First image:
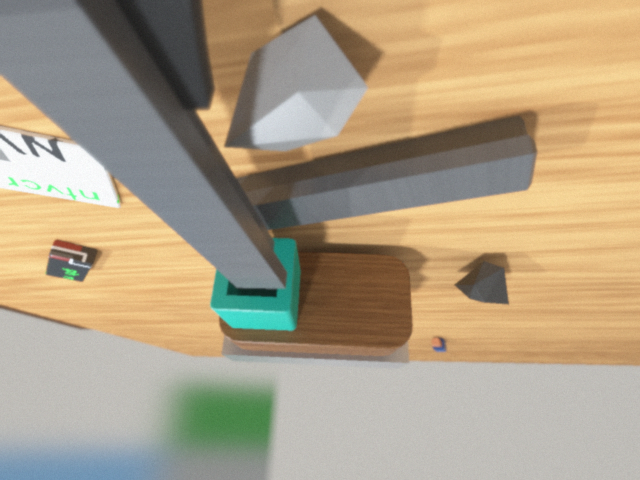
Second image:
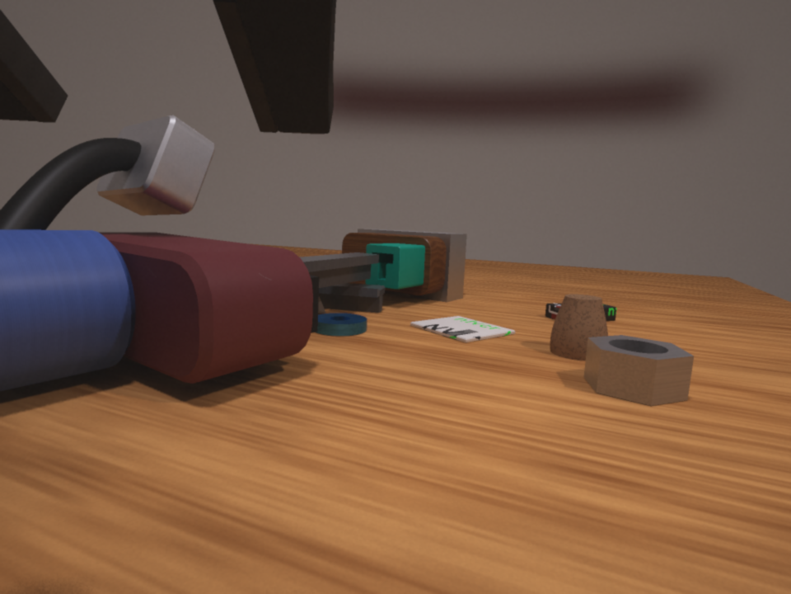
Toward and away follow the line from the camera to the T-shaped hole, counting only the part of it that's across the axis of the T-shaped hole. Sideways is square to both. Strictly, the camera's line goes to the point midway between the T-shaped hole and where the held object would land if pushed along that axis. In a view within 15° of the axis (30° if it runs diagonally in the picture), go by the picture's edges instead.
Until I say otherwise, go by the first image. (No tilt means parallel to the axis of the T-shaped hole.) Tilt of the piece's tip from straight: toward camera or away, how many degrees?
Toward, 4°
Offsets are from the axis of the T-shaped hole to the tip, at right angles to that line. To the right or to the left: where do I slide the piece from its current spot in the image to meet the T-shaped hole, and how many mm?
To the left, 4.4 mm
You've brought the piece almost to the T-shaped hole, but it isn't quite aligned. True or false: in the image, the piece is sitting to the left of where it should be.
False
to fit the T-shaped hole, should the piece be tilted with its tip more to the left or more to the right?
left
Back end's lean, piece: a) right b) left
b
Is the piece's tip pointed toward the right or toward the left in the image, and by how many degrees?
Toward the right, 7°
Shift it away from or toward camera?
Away
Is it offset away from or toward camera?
Toward
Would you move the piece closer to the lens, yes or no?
No
